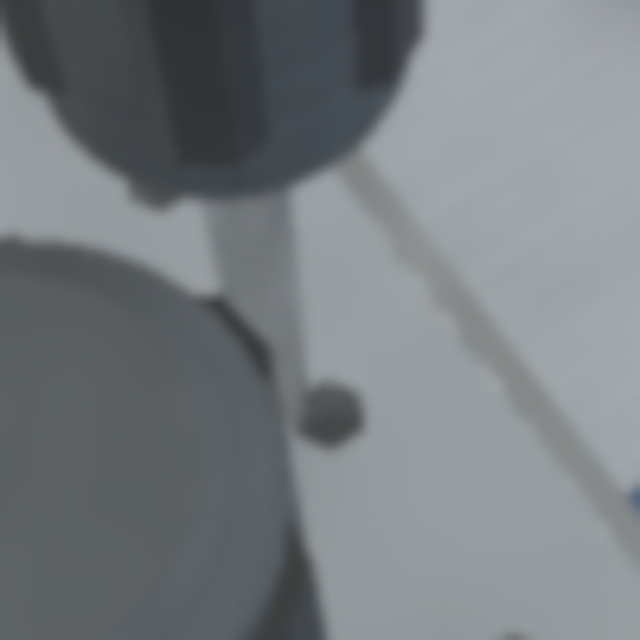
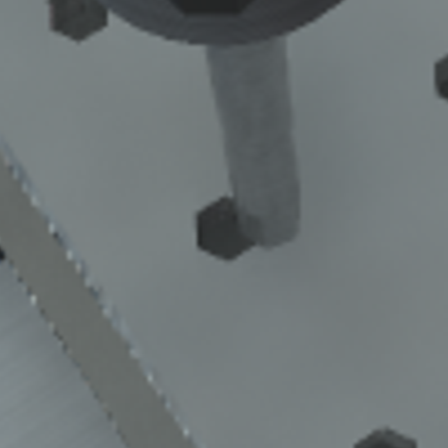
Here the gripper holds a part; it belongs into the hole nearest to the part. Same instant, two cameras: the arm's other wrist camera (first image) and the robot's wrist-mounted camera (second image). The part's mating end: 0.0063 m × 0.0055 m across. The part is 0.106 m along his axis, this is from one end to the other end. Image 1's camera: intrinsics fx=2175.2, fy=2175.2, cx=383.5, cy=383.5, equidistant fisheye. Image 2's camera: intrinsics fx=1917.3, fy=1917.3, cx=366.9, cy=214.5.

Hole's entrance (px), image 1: (328, 414)
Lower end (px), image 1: (275, 396)
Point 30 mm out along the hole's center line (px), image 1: (310, 271)
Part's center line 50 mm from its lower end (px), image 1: (238, 142)
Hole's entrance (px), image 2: (226, 228)
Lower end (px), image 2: (270, 221)
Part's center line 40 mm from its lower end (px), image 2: (246, 51)
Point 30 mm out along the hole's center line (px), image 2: (209, 125)
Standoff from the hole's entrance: 4 mm
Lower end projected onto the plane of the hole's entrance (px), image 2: (271, 232)
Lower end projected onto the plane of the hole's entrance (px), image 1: (277, 411)
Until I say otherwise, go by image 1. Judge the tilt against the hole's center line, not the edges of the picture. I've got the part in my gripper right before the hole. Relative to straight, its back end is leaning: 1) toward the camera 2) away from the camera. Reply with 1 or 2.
1
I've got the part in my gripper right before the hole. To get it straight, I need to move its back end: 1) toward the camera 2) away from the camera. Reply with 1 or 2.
2
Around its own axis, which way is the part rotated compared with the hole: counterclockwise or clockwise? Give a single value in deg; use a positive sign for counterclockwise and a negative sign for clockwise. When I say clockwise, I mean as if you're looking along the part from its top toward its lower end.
-11
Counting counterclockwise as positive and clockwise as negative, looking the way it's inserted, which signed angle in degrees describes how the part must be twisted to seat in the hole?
11°
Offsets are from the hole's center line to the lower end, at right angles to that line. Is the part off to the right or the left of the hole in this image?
The left
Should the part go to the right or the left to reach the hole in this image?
The right
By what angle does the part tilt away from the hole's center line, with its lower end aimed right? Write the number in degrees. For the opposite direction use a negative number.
-1
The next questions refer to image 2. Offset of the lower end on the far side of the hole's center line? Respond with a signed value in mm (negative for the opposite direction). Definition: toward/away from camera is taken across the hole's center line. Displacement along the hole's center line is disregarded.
-1
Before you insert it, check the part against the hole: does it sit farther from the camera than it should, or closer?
Closer
